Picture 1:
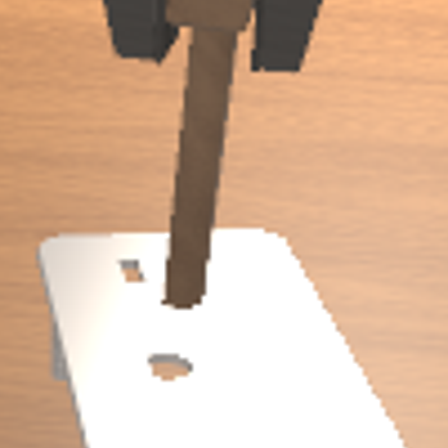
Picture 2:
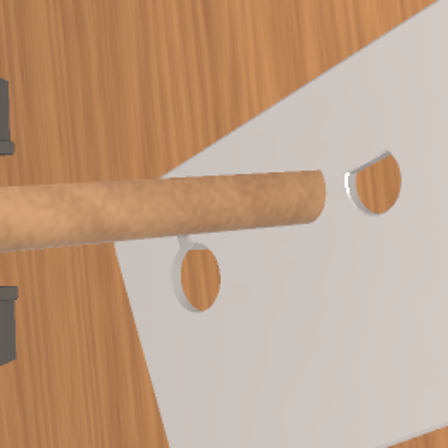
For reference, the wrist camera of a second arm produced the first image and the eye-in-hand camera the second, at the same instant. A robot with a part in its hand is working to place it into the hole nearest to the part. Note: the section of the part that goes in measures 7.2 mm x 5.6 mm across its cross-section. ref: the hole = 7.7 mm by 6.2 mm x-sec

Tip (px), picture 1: (179, 294)
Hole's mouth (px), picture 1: (166, 366)
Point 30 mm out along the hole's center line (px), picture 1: (181, 175)
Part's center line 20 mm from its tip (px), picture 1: (193, 172)
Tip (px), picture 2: (303, 190)
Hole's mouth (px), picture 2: (372, 181)
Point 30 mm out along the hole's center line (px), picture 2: (178, 178)
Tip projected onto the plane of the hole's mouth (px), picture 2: (372, 190)
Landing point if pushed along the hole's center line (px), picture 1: (174, 367)
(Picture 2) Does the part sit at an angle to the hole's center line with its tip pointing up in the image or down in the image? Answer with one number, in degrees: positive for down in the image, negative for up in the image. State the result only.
-3.1
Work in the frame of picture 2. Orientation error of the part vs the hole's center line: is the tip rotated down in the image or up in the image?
Up
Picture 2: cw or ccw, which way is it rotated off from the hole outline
cw
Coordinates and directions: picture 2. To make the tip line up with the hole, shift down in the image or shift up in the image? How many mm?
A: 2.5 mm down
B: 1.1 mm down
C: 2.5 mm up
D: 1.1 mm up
D
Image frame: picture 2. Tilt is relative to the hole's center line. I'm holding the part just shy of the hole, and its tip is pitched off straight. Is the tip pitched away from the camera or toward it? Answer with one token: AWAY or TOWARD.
TOWARD
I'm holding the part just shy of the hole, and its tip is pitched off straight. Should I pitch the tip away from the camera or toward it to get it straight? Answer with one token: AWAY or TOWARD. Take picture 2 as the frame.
AWAY
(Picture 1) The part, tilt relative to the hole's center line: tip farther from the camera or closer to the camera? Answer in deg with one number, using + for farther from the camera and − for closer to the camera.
8.0
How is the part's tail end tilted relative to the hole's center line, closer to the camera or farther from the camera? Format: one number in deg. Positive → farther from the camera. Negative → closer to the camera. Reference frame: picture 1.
-8.0
